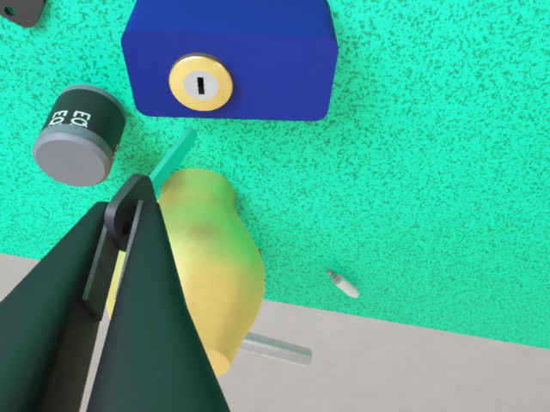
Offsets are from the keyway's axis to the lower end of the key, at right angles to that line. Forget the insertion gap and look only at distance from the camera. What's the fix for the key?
Move it toward the camera.
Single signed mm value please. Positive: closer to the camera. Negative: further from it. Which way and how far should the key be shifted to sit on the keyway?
2.5
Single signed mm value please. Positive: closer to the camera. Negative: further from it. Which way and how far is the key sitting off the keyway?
-2.5
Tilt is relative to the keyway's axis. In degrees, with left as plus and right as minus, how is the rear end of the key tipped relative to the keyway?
+20°
